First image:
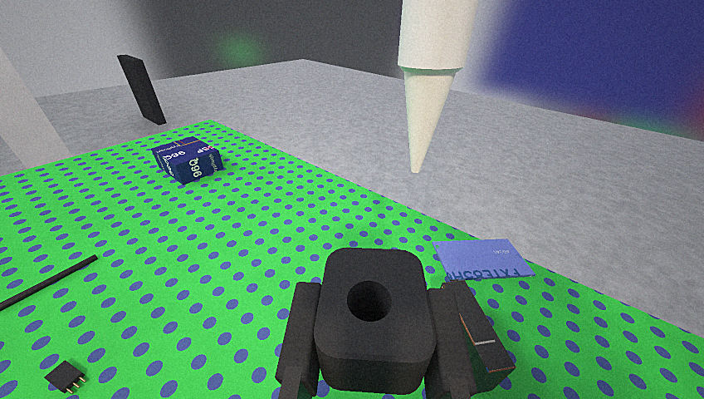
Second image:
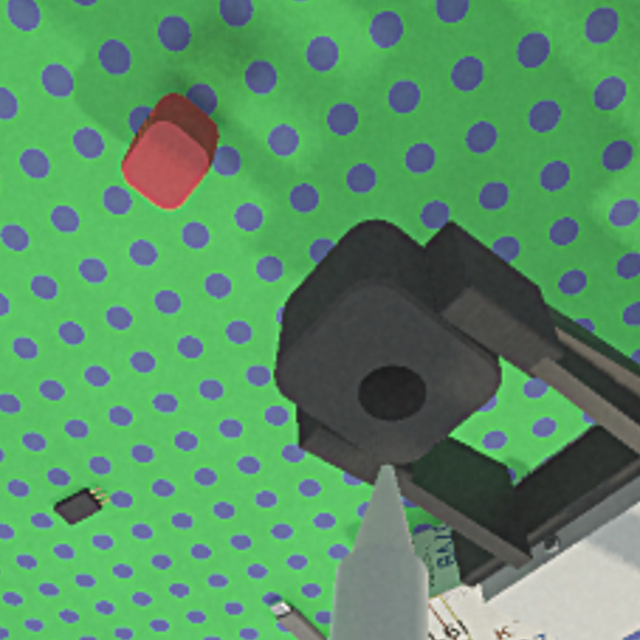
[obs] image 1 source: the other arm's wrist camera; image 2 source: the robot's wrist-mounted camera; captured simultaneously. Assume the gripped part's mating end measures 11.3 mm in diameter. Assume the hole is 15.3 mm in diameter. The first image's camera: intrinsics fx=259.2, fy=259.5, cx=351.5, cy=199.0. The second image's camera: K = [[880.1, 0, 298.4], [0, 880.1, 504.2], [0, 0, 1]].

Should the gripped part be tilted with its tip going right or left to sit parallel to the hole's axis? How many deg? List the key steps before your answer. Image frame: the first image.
Tip at [415, 171]
30 mm back along its center line: [433, 43]
If it were straight, that would be at [435, 43]
The difference has a component of 1.4 px left
At about 4.99 px/mm, that's 1.4 / 4.99 = 0.3 mm
Its back end leans asin(0.3 / 30) = 1° that way, so its tip points right
So: left, 1°
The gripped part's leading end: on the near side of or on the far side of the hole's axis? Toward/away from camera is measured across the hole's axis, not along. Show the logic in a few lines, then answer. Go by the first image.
The first image: tip at [415, 171], hole at [369, 299]
The second image: tip at [387, 469], hole at [392, 394]
Let g be the gap along the axis, d the offset away from the first image's camera, and s the offset to the right in the first image
s ≈ 9.4 mm
In the first image it looks 33.8 mm out along the axis: 0.53 g + 0.84 d - 0.08 s = 33.8
In the second image it looks 13.0 mm out along the axis: 0.59 g - 0.62 d - 0.51 s = 13.0
Solving: g = 44.1 mm, d = 13.3 mm
So: far side
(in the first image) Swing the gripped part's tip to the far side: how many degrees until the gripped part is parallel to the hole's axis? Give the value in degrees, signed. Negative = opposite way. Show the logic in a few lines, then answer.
Tip at [415, 171]
30 mm back along its center line: [433, 43]
If it were straight, that would be at [435, 43]
The difference has a component of 0.9 px to the far side
At about 0.63 px/mm, that's 0.9 / 0.63 = 1.4 mm
Its back end leans asin(1.4 / 30) = 3° that way, so its tip points to the near side
So: +3
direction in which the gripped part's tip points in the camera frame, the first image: [0.01, 0.83, 0.56]
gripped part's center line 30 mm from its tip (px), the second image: [381, 597]
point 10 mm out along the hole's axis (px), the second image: [392, 421]
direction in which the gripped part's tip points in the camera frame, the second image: [0.10, -0.67, 0.74]
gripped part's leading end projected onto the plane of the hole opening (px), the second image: [385, 331]
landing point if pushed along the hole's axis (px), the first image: [399, 272]
